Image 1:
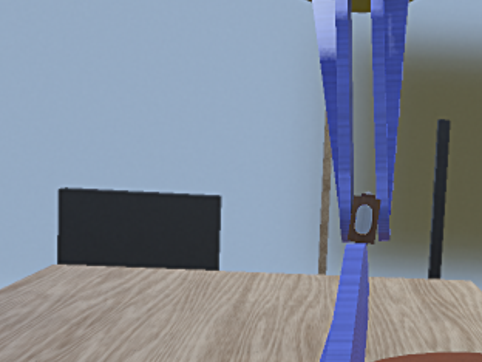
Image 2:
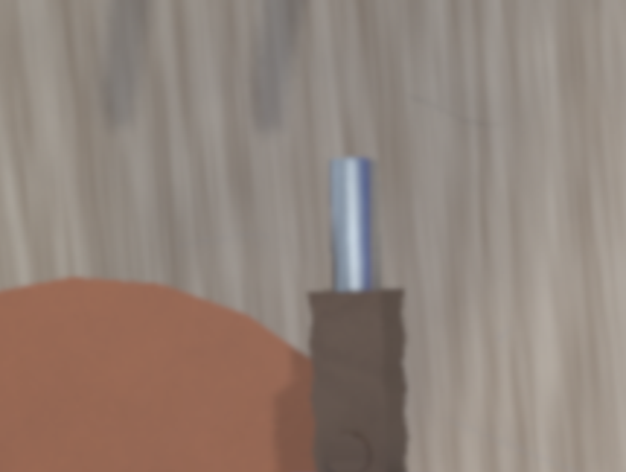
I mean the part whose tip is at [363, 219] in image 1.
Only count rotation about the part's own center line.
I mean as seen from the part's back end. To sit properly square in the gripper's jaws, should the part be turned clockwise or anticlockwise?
clockwise
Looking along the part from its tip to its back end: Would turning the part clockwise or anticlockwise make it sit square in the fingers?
anticlockwise
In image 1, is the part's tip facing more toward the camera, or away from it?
toward
